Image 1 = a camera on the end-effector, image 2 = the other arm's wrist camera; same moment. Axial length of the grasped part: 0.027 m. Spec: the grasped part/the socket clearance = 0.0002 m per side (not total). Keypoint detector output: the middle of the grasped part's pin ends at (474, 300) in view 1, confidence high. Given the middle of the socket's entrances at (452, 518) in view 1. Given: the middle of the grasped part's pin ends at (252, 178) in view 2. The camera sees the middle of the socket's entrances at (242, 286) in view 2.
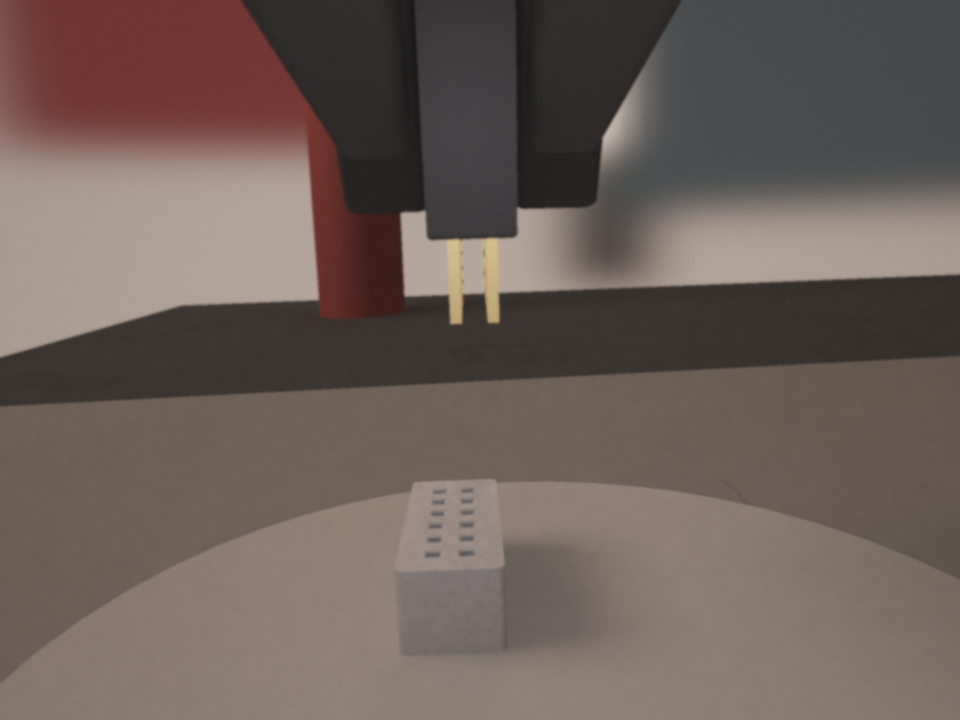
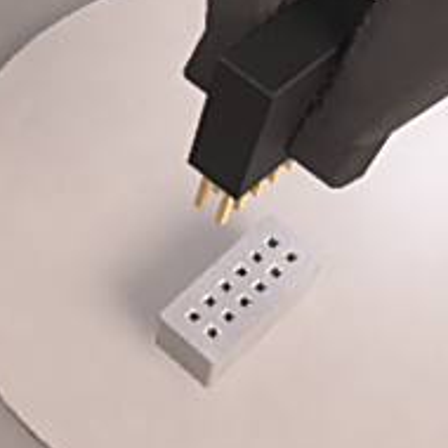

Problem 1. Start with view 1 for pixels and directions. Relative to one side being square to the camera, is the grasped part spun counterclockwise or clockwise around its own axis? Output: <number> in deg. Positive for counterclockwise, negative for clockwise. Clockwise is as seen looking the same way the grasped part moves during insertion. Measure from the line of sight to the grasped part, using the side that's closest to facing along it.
0

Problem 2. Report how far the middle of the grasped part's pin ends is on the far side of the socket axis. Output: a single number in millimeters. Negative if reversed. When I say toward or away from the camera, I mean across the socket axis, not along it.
-0.9

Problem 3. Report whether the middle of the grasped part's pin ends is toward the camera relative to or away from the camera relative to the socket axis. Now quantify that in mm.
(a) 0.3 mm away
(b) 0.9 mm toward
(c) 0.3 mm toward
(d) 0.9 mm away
b

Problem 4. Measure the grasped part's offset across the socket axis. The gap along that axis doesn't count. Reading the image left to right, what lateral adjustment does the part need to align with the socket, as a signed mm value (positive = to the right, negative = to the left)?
-3.4 mm

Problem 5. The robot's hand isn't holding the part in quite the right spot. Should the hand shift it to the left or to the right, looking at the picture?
It should shift it to the left.

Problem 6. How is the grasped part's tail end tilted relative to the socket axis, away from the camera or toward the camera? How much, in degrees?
Toward, 8°

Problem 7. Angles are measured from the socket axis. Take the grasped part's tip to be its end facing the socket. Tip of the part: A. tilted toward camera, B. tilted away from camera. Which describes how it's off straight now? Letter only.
B
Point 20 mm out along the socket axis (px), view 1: (444, 345)
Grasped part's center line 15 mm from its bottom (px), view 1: (469, 153)
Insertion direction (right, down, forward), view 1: [0.03, 0.98, 0.19]
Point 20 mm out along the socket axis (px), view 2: (263, 216)
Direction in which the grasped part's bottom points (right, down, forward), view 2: [-0.05, 0.62, 0.78]
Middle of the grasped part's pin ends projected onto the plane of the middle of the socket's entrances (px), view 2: (229, 268)
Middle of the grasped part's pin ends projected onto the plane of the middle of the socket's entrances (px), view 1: (481, 520)

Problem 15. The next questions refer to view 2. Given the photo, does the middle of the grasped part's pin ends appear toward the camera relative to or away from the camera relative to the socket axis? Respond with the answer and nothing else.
Away

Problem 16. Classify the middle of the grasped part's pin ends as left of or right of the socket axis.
Left

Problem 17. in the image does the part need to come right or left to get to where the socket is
right

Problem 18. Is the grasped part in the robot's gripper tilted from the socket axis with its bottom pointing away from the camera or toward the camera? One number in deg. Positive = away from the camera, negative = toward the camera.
-7

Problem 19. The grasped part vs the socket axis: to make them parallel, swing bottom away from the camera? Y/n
Yes
